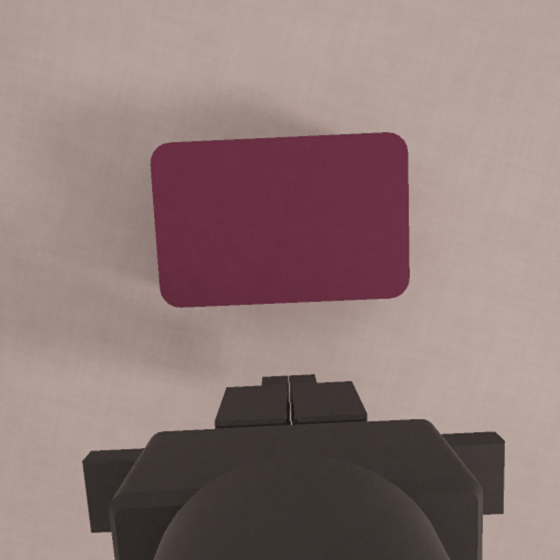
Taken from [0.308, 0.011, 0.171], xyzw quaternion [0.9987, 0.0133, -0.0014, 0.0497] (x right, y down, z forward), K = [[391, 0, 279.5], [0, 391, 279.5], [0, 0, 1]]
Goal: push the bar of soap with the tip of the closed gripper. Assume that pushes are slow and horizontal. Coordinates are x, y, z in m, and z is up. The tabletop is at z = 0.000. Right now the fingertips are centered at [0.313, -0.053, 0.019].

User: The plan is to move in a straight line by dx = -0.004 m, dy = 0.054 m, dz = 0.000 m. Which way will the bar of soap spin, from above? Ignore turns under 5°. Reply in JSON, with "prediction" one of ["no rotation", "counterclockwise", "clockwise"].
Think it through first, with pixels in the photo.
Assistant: The push goes from [290, 402] to [284, 267].
In the photo, it goes mostly up.
The center of mass is at [281, 223].
The push's line passes through the center of mass.
Pushing up, through the center of mass, slides it with almost no turn.
Answer: {"prediction": "no rotation"}
